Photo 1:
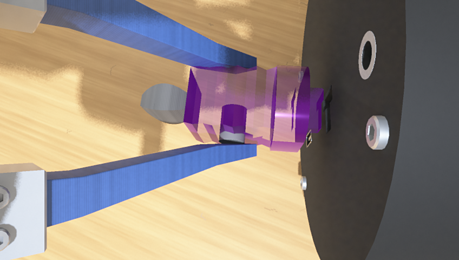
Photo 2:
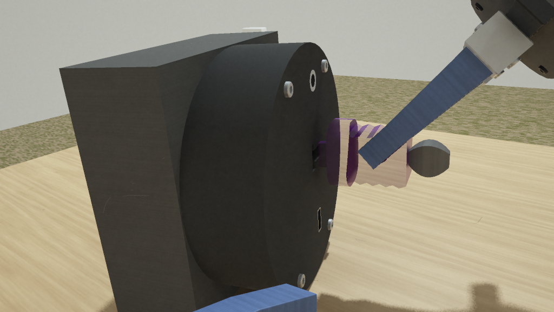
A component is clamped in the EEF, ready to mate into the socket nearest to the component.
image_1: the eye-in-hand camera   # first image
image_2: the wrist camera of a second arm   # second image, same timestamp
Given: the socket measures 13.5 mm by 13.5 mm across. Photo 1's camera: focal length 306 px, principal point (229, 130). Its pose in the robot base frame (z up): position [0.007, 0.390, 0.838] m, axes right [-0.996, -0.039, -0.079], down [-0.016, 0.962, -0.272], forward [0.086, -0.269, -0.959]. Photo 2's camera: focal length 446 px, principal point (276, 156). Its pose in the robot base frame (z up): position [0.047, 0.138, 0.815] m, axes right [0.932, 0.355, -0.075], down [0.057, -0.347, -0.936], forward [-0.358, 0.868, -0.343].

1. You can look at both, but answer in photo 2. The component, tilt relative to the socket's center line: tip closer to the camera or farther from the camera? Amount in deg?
farther, 2 deg

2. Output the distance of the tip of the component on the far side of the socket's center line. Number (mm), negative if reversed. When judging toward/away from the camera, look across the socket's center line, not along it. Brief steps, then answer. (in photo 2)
Photo 2: tip at (322, 150), socket at (316, 154)
Photo 1: tip at (319, 113), socket at (327, 111)
Let g be the gap along the axis, d the offset away from photo 2's camera, and s the offset downward in photo 2
s ≈ -1.9 mm
In photo 2 it looks 3.1 mm out along the axis: 0.96 g + 0.28 d = 3.1
In photo 1 it looks 0.5 mm across the axis (down is positive): 1.0 d - 0.03 s = 0.5
Solving: g = 3.1 mm, d = 0.4 mm
Answer: +0.4

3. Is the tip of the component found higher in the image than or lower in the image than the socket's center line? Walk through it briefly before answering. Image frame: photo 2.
Tip at (322, 150), socket at (316, 154)
Gap along the axis ≈ 3.1 mm
Pushed straight in, it lands at (316, 150)
Its miss has a component of 3.6 px up in the image
Scale that way ≈ 1.87 px/mm
Offset = 3.6 / 1.87 = 1.9 mm
Answer: higher

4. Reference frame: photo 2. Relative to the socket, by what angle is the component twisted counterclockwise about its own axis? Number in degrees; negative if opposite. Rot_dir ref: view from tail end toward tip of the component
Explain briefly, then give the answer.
Across its tip, its midline runs from (321, 139) to (322, 161)
Matched to the socket, that would run from (321, 139) to (322, 161)
So it's rolled about 0°
Answer: 0

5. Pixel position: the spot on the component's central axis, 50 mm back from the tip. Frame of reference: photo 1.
(180, 105)

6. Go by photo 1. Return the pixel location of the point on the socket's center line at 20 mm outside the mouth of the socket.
(270, 111)

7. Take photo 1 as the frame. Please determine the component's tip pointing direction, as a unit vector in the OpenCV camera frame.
[0.99, 0.06, -0.10]

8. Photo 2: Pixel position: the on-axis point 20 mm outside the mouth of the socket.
(353, 156)

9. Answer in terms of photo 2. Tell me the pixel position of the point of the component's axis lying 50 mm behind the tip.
(419, 157)

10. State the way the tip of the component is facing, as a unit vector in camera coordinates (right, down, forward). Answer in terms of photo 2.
[-0.91, -0.07, 0.40]

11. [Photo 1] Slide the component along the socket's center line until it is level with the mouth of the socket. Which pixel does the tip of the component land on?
(328, 113)

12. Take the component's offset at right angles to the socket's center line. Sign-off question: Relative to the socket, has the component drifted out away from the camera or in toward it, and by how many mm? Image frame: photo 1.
In toward the camera, 1.9 mm

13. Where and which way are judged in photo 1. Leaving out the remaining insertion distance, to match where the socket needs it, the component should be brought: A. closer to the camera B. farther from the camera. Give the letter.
B
